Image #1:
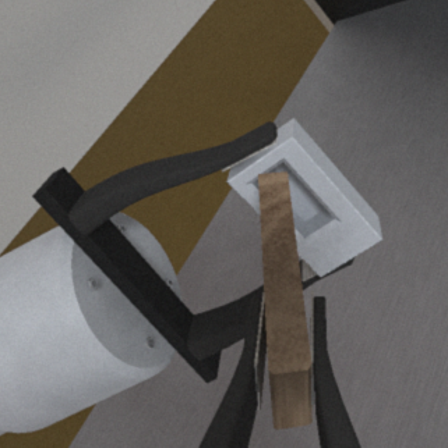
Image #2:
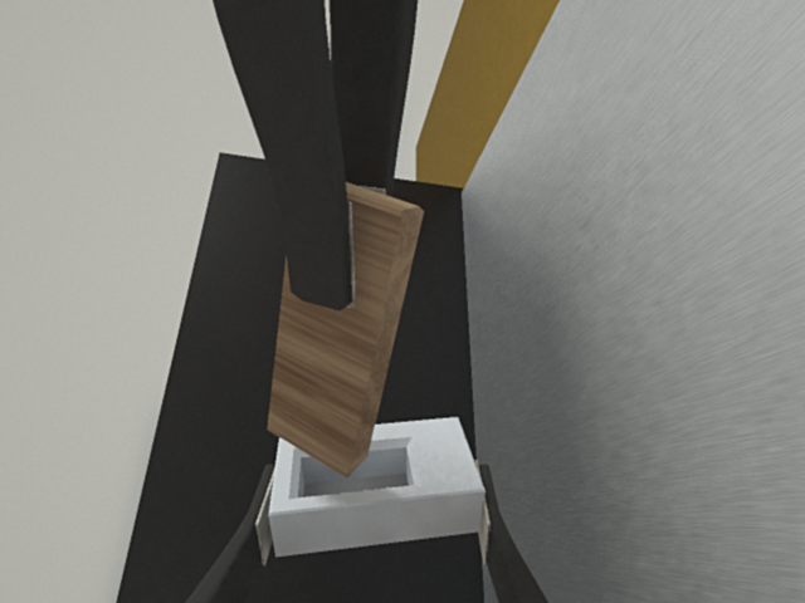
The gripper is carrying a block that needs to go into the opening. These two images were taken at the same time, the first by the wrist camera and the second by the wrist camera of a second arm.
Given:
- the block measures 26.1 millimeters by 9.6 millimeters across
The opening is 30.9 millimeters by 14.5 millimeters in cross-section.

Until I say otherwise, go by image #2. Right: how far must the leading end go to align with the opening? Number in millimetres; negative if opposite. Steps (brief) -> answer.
Leading end at (316, 445), opening at (355, 465)
Gap along the axis ≈ 8.9 mm
Pushed straight in, it lands at (319, 470)
Its miss has a component of 36.5 px left
Scale that way ≈ 3.68 px/mm
Offset = 36.5 / 3.68 = 9.9 mm
Answer: 9.9

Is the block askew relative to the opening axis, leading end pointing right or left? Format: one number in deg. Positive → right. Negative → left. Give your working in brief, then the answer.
Leading end at (316, 445)
50 mm back along its center line: (345, 274)
If it were straight, that would be at (299, 272)
The difference has a component of 46.2 px right
At about 4.59 px/mm, that's 46.2 / 4.59 = 10.1 mm
Its rear end leans asin(10.1 / 50) = 12° that way, so its leading end points left
Answer: -12

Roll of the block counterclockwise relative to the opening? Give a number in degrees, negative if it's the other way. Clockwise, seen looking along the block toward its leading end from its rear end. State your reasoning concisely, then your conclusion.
Across its leading end, its midline runs from (281, 425) to (354, 468)
Matched to the opening, that would run from (269, 443) to (361, 448)
So it's rolled about 37° clockwise
Answer: -37

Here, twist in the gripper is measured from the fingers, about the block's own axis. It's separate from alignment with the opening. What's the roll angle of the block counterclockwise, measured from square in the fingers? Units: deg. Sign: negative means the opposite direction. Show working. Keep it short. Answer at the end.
Across its leading end, its midline runs from (281, 425) to (354, 468)
Square in the fingers, that would run from (281, 425) to (354, 467)
So it's rolled about 1° clockwise
Answer: -1

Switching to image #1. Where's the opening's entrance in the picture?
(294, 204)

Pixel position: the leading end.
(274, 200)

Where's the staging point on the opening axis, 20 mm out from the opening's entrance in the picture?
(292, 238)

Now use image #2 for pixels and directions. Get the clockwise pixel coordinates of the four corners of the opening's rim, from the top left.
(300, 452), (406, 442), (414, 479), (297, 492)

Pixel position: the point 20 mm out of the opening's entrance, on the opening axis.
(352, 408)

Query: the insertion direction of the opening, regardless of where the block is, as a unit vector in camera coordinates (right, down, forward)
[-0.01, 0.90, 0.44]

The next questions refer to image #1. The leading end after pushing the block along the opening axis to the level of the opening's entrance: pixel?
(276, 186)

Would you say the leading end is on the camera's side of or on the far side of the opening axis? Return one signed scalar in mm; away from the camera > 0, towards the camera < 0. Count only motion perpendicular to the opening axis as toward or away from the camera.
-7.0

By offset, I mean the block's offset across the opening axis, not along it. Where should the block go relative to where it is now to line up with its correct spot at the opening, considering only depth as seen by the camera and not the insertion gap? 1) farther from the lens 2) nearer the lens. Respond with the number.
1
